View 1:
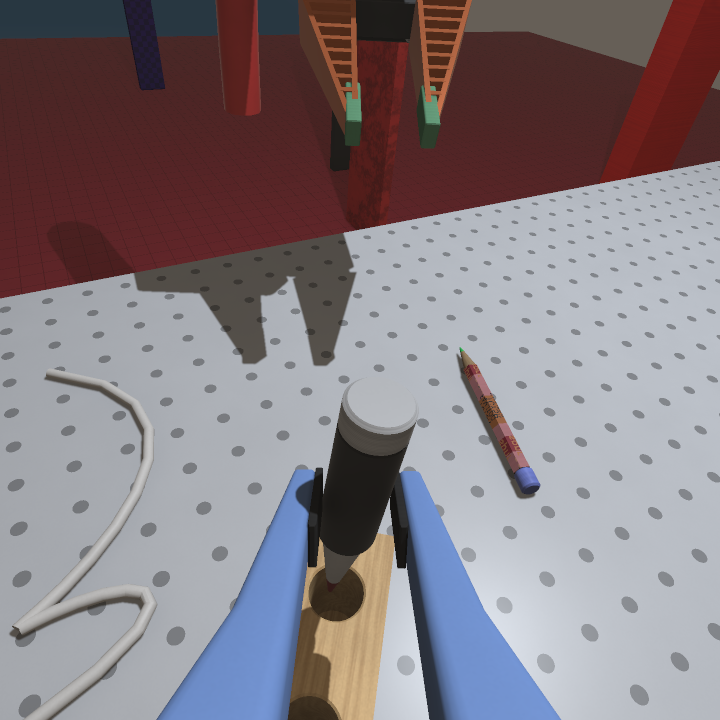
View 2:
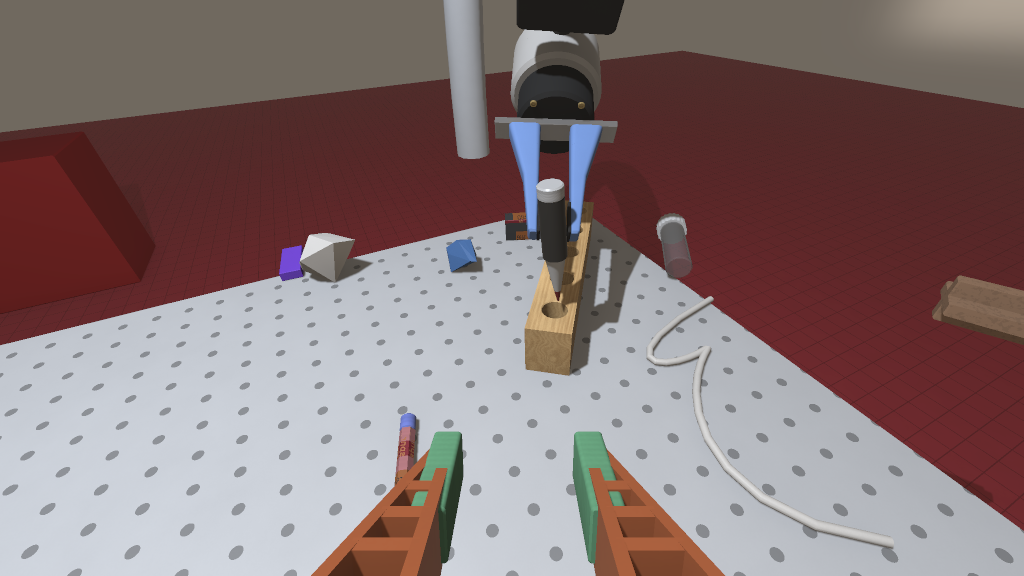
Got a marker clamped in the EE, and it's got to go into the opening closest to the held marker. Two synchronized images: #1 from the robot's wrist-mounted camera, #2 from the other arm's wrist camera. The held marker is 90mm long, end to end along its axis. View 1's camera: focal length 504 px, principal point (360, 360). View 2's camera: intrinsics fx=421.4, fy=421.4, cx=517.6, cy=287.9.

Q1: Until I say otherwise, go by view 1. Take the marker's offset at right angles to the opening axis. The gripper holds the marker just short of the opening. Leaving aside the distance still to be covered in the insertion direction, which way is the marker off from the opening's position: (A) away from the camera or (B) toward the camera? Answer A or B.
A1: B
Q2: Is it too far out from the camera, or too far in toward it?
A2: Too far in toward the camera, 2 mm.
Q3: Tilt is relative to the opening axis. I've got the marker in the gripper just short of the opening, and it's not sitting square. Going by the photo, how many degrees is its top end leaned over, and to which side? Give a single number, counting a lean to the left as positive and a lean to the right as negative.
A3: -5°
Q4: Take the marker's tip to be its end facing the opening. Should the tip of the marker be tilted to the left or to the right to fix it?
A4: The tip should be tilted to the right.
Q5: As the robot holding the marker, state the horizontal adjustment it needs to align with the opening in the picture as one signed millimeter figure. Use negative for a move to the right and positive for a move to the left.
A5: -2 mm
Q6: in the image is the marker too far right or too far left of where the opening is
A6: too far left
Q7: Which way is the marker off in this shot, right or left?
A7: It's off to the left.
